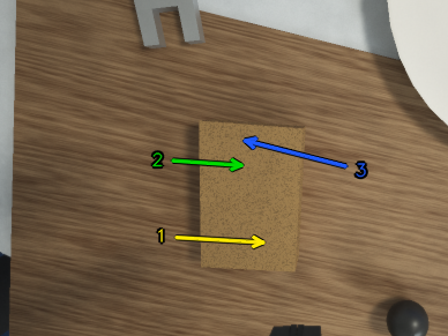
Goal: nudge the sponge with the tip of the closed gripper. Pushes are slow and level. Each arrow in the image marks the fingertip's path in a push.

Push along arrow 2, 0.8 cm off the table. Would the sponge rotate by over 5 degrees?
Yes
